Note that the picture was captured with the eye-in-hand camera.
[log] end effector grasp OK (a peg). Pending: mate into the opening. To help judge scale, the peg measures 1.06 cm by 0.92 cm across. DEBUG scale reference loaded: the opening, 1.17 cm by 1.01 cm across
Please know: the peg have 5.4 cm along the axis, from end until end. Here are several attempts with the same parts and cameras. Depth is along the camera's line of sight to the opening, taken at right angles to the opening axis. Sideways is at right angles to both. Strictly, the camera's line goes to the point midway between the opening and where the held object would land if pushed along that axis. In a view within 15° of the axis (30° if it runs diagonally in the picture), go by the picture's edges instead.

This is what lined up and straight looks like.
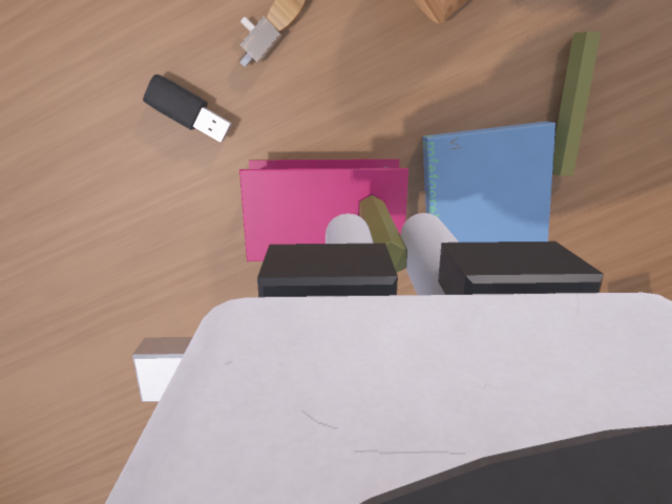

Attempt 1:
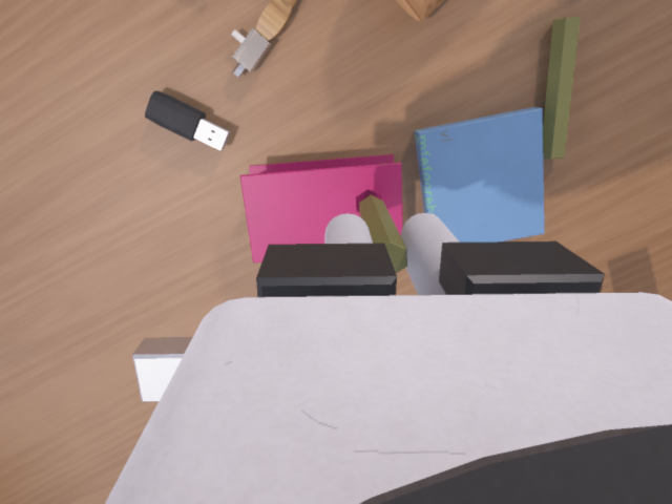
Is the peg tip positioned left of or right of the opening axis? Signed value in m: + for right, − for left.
0.000
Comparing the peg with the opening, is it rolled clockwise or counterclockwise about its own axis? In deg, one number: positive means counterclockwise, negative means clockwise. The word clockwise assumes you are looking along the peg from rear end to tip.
0
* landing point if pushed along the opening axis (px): (369,203)

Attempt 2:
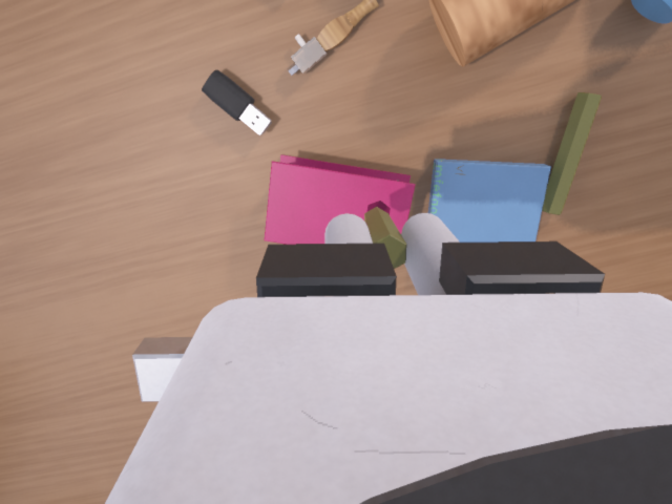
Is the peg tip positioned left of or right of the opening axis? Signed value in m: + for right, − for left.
-0.001
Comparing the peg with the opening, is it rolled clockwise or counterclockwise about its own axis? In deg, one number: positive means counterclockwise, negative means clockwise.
9
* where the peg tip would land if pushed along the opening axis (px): (375,204)

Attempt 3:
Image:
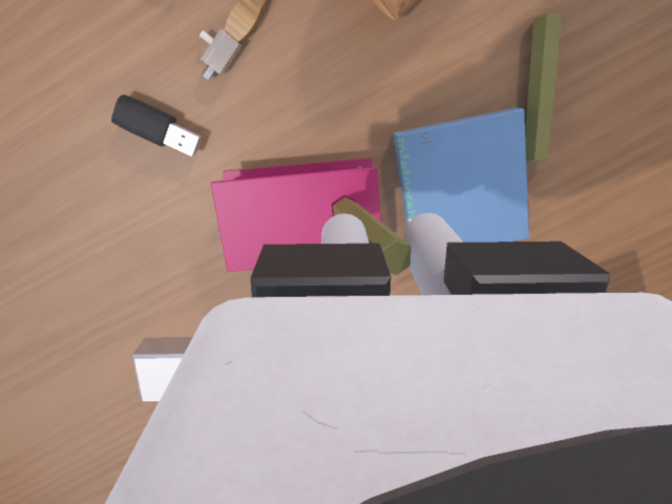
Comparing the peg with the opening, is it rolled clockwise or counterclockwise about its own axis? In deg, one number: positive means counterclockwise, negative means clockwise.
-3
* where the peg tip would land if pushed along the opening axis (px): (344,209)

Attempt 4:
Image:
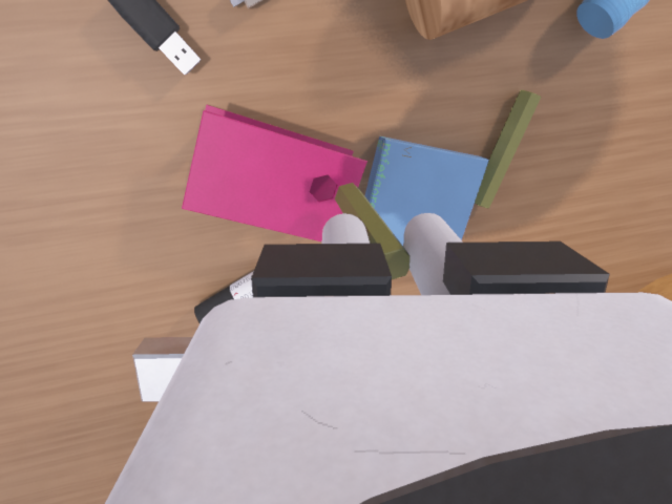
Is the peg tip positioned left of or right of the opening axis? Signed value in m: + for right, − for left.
0.008
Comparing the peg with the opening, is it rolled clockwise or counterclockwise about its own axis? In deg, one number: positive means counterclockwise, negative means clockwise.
1
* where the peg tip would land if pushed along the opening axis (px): (342,188)

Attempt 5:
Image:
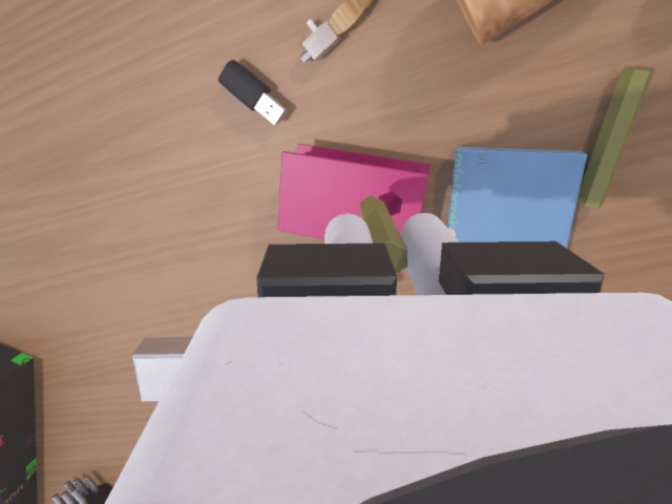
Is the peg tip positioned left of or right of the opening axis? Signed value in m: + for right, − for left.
-0.006
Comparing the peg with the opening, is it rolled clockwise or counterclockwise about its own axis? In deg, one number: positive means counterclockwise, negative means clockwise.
10
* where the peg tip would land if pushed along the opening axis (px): (378,195)

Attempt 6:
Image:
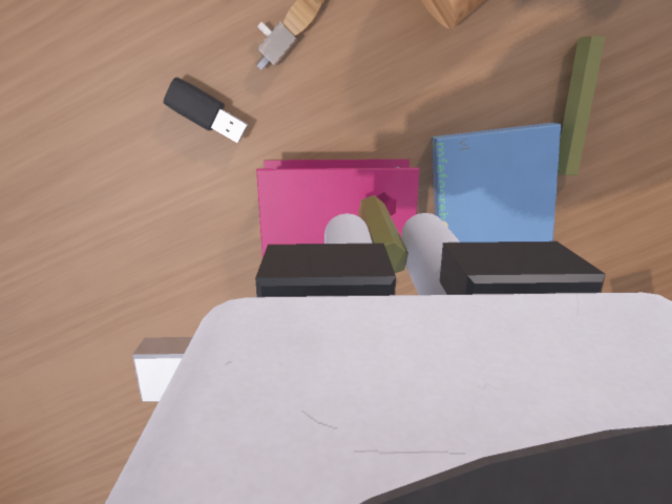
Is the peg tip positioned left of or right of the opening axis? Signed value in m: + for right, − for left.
-0.005
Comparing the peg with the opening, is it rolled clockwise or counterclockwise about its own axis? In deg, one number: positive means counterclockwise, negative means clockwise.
-10
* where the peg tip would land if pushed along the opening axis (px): (369,204)

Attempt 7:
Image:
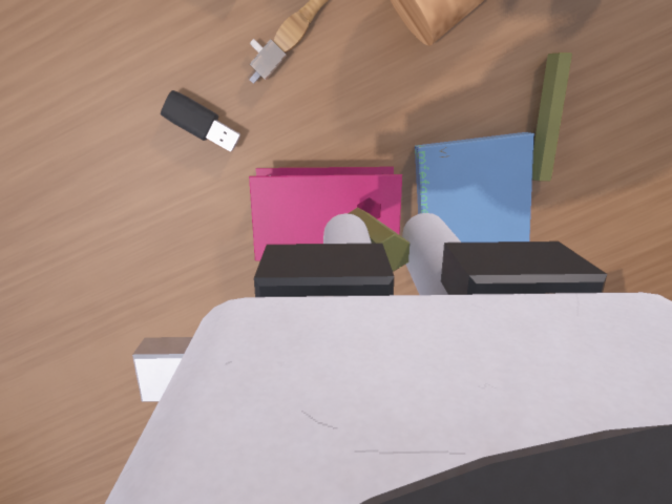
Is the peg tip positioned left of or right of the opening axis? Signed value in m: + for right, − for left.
-0.006
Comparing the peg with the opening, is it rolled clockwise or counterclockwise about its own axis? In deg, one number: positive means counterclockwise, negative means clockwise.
0
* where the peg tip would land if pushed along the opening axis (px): (353,210)
